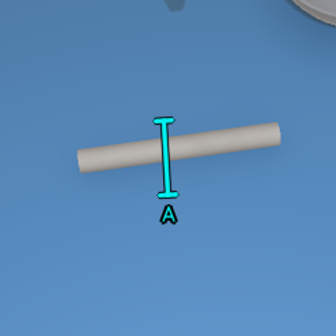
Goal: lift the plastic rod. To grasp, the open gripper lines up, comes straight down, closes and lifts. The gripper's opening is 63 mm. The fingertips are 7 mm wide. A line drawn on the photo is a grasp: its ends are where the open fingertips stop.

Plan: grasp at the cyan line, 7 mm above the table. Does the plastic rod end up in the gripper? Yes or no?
Yes
